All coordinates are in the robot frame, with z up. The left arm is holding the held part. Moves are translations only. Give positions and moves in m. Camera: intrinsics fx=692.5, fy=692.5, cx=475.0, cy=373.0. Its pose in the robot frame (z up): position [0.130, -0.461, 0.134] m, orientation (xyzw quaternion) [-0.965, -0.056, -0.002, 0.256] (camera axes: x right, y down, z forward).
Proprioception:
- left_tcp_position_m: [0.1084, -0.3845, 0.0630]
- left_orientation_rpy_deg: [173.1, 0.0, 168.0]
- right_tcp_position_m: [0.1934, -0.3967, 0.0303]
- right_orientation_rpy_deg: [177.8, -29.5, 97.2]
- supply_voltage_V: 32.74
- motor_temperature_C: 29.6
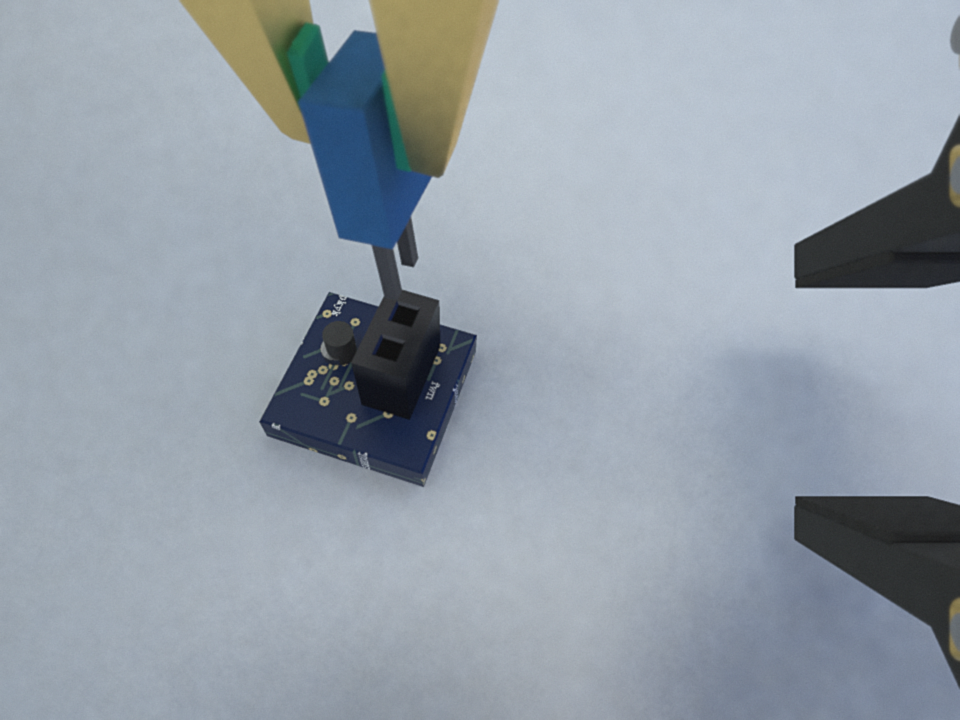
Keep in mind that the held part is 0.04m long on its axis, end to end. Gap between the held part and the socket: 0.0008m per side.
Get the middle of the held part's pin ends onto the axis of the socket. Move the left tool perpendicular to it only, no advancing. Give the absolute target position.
[0.1075, -0.3887, 0.0630]
